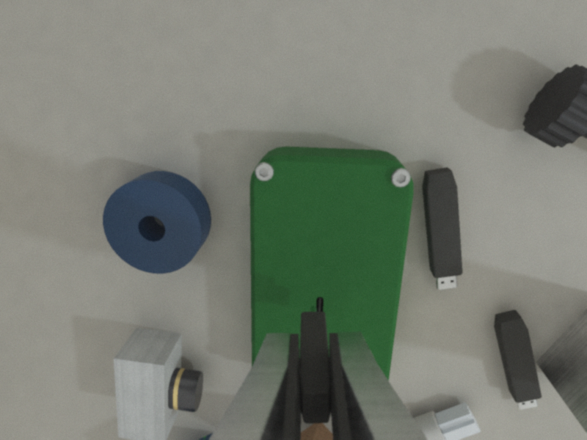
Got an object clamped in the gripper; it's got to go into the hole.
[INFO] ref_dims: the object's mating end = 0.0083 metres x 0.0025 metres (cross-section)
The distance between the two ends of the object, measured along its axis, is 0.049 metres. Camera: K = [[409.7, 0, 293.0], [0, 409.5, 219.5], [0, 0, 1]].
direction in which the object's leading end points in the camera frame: [0.03, -0.24, 0.97]
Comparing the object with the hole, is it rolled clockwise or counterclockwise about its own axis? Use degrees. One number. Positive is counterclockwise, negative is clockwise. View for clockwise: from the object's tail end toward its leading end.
4.0
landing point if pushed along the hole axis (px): (313, 304)
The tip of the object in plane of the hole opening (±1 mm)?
no
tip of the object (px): (313, 316)
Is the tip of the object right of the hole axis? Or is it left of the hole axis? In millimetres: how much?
left, 2 mm
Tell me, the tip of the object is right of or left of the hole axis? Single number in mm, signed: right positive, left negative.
-2
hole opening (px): (319, 306)
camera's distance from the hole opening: 16.0 cm
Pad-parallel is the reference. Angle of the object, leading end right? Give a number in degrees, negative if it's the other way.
0.0
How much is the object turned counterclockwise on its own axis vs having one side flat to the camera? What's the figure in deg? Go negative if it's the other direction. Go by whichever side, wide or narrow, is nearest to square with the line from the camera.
0.0
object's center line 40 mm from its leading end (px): (315, 386)
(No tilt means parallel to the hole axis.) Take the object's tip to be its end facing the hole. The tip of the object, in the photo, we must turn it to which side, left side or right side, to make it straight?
right
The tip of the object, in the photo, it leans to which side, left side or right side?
left
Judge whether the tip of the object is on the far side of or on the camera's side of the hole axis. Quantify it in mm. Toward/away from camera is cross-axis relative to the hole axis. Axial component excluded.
camera's side, 1 mm
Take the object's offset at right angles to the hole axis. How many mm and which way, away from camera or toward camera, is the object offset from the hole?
1 mm toward the camera.
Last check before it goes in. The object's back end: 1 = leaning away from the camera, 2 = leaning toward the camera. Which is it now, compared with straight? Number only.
2
